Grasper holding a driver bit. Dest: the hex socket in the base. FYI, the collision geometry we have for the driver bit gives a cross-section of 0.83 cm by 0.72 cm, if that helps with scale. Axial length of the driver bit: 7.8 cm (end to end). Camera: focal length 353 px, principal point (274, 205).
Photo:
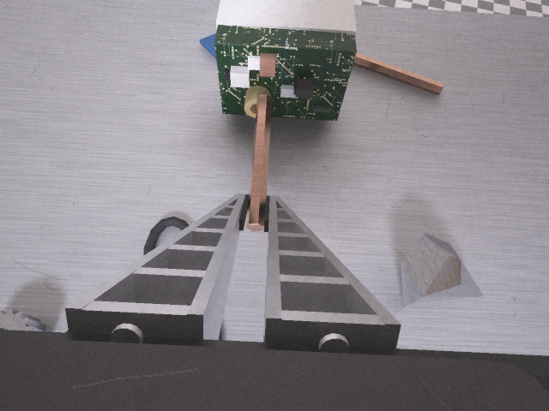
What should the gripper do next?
Roll the driver bit 12.8° clockwise, as seen from its back end. Shift the driver bit 3.8 mm left and 11.4 mm away from the camera. Then slide it straight in.
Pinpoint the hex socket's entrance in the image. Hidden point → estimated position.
(256, 109)
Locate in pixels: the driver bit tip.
(264, 98)
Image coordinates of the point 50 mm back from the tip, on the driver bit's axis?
(259, 175)
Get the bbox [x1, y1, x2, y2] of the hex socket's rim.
[249, 104, 263, 113]
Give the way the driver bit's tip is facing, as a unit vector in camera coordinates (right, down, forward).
[0.04, -0.87, 0.50]
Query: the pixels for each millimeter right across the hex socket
1.8
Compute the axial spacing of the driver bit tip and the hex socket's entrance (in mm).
3.3 mm
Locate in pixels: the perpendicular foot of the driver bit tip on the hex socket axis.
(256, 113)
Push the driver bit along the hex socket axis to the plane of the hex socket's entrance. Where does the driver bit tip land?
(265, 94)
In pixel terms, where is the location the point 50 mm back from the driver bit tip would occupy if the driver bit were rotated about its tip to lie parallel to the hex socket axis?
(259, 175)
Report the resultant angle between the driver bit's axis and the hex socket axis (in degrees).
0.0°
